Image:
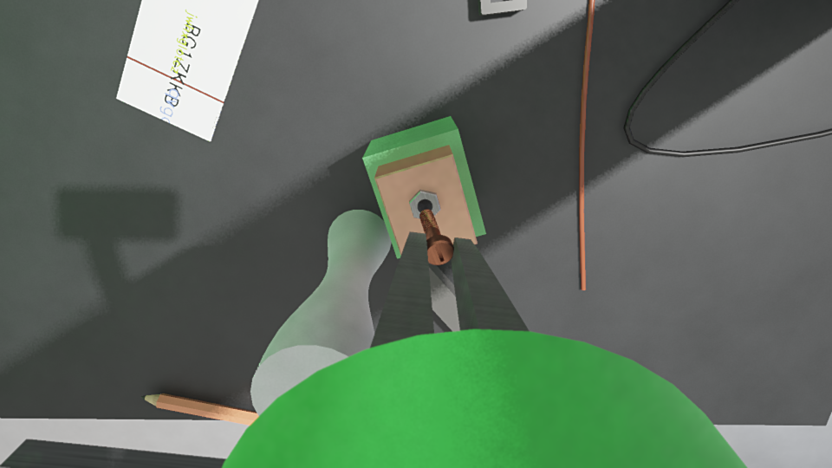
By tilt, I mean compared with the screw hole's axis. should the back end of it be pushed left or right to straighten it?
left
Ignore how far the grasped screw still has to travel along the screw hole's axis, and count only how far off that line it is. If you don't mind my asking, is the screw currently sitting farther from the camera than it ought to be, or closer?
closer
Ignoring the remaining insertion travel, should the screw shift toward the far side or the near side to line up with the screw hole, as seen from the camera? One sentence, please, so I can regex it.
It should shift toward the far side.
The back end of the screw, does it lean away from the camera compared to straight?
Yes
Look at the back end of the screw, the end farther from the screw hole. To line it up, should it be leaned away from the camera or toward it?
Toward it
